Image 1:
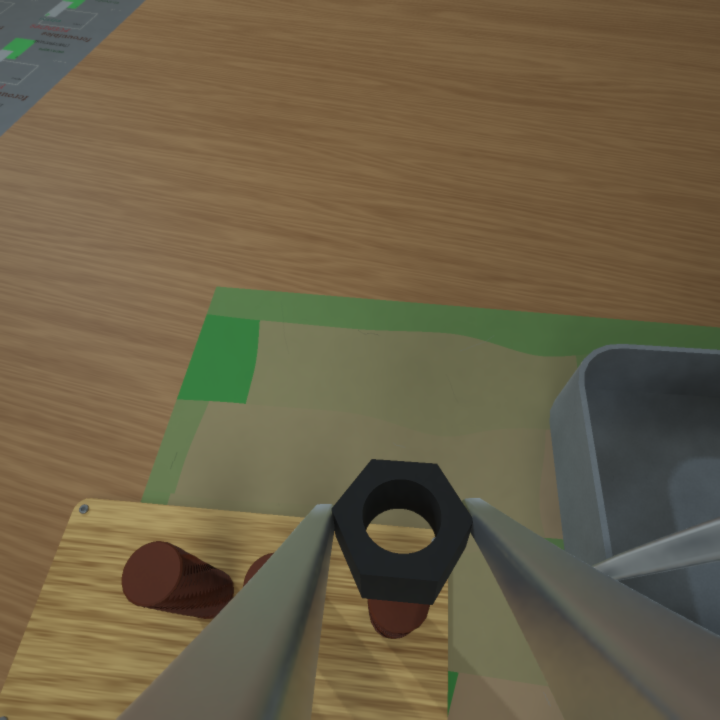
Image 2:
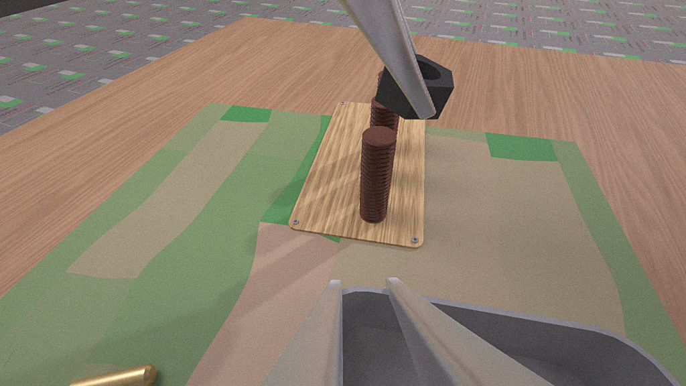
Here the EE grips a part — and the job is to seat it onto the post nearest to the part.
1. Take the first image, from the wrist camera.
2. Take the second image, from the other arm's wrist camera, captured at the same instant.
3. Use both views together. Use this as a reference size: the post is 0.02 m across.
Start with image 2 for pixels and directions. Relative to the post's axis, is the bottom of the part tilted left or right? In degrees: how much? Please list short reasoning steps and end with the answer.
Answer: Bottom at (406, 101)
10 mm back along its center line: (414, 82)
If it were straight, that would be at (409, 82)
The difference has a component of 4.8 px right
At about 2.11 px/mm, that's 4.8 / 2.11 = 2.3 mm
Its upper end leans asin(2.3 / 10) = 13° that way, so its bottom points left
=> 13 degrees left
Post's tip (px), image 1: (399, 597)
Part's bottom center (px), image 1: (399, 542)
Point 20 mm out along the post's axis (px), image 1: (402, 590)
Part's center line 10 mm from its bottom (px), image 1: (400, 526)
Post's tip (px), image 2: (379, 134)
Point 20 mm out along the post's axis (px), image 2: (382, 102)
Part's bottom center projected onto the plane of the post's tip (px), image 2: (401, 135)
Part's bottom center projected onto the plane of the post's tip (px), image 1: (397, 554)
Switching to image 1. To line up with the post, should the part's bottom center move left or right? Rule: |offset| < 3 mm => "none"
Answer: none
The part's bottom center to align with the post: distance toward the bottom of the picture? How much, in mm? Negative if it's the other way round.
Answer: 12.3
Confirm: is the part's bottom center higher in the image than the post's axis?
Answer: Yes
